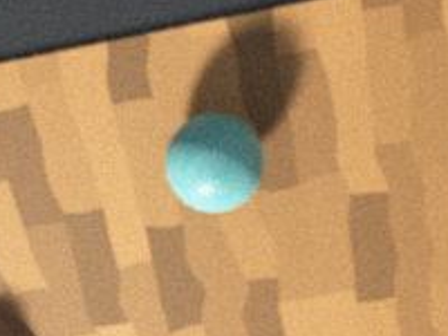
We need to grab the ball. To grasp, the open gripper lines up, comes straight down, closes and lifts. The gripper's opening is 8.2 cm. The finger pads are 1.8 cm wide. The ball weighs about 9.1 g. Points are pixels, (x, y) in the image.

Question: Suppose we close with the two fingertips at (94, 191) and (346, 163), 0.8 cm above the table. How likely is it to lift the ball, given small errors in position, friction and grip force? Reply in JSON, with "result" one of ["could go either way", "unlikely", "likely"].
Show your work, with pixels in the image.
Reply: Way in: clear.
The fingers overlap it by 2.3 cm from their tips.
Width at the pads: 3.0 cm
Once gripped, the pads press on it head-on.
Weight: about 9.1 g
Center of mass: (214, 162), 0.8 cm horizontally from the middle of where it's gripped
The pads can hold that.
Answer: {"result": "likely"}
